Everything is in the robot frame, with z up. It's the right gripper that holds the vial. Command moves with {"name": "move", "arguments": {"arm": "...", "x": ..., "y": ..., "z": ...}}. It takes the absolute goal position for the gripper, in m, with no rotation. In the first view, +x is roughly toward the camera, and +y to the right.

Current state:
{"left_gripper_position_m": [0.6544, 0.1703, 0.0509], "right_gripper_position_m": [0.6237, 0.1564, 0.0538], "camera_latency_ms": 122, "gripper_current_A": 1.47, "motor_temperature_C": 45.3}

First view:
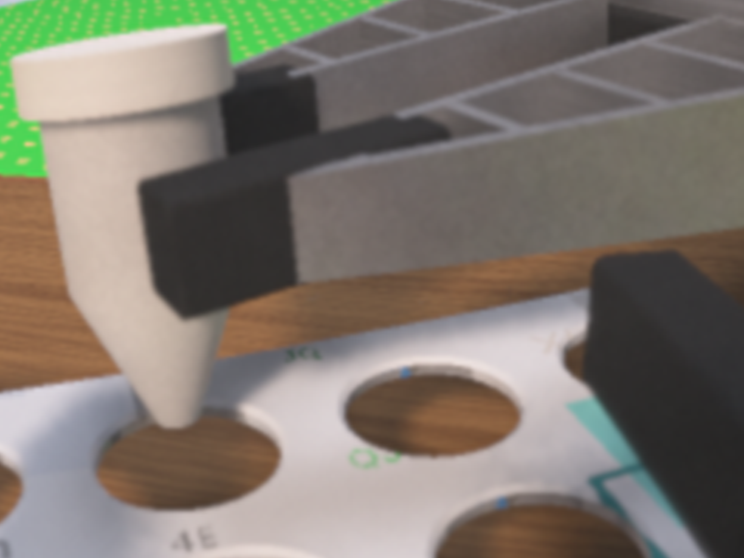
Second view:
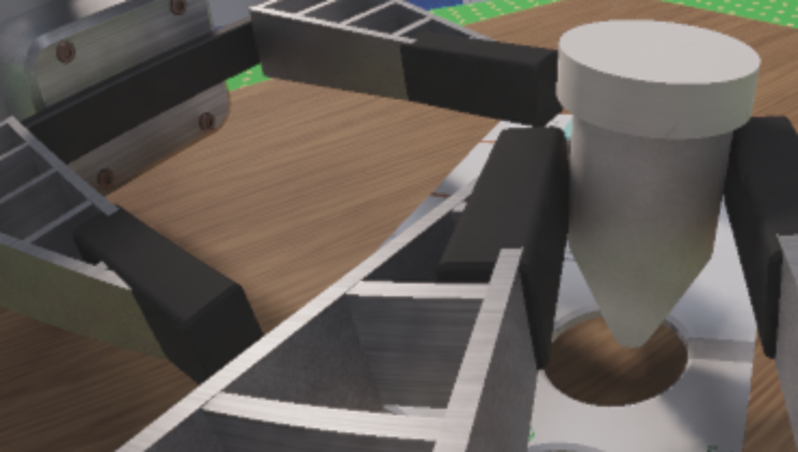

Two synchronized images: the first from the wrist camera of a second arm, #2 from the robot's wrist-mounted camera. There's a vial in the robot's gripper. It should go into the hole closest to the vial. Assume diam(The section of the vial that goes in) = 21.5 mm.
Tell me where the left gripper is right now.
[0.6544, 0.1703, 0.0509]
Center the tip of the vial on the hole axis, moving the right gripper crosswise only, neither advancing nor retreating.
{"name": "move", "arguments": {"arm": "right", "x": 0.6264, "y": 0.1573, "z": 0.0538}}
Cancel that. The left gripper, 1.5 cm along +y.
{"name": "move", "arguments": {"arm": "left", "x": 0.6544, "y": 0.1853, "z": 0.0509}}
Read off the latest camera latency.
122 ms
